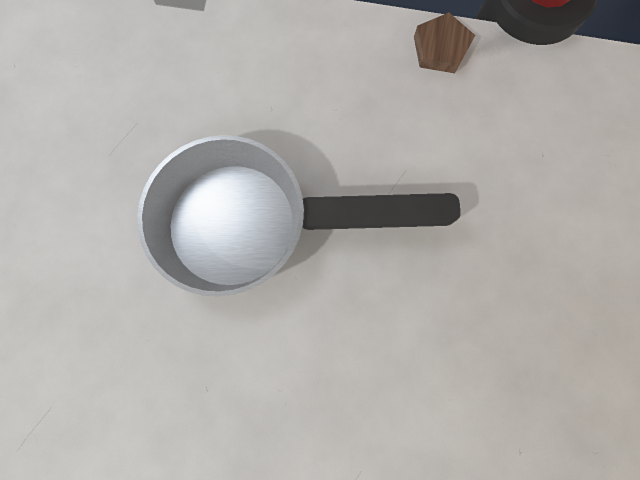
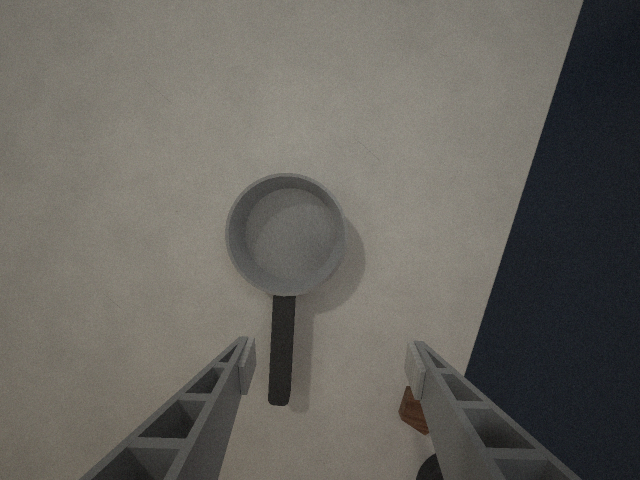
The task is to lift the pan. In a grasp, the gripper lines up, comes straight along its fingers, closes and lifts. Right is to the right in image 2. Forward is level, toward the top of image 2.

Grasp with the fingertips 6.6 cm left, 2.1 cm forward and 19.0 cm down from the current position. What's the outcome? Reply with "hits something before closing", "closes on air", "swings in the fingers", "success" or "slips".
hits something before closing
